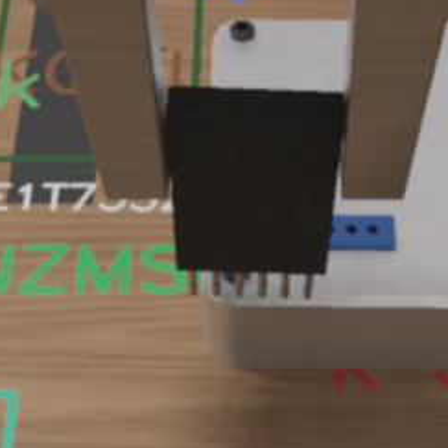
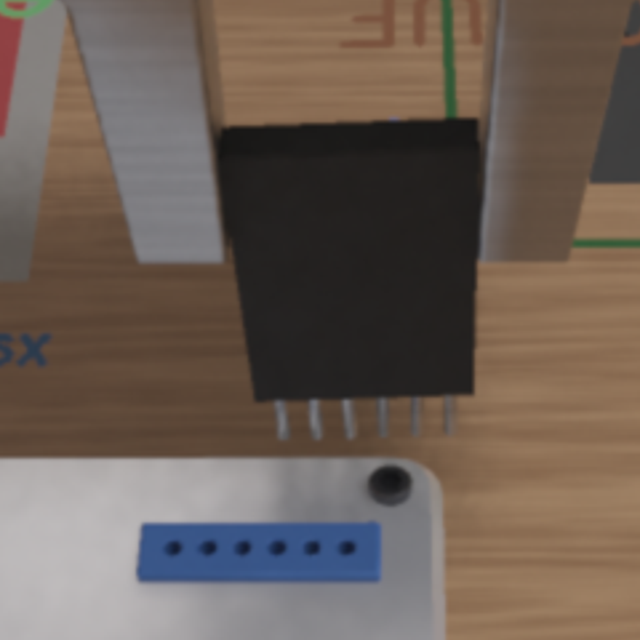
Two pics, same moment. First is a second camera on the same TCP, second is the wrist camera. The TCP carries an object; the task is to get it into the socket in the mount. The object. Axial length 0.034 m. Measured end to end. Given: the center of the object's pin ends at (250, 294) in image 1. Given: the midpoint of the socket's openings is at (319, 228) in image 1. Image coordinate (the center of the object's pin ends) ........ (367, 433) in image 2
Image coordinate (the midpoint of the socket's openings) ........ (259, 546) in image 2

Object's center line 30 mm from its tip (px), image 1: (255, 125)
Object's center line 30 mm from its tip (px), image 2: (351, 175)
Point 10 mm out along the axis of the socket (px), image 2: (250, 477)
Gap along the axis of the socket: 0 mm
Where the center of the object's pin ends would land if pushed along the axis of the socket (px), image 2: (367, 436)
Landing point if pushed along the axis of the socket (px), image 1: (250, 296)

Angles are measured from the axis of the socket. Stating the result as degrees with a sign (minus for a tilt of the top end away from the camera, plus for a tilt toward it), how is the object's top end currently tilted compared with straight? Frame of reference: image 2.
-2°

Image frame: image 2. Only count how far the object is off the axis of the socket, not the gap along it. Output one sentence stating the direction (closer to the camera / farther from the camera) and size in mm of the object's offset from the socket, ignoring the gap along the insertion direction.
The object is 14 mm farther from the camera.

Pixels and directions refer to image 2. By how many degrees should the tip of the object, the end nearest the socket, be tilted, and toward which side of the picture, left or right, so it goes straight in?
2° to the left

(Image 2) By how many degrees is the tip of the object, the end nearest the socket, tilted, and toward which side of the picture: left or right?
2° to the right

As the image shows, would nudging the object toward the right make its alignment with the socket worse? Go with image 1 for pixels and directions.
No

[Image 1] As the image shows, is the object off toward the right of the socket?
No
